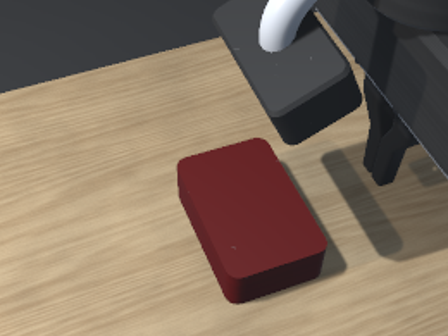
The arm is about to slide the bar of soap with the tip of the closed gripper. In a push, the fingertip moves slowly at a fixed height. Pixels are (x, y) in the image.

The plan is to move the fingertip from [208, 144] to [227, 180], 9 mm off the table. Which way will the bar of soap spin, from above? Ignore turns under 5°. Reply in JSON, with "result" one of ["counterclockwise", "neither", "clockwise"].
{"result": "neither"}
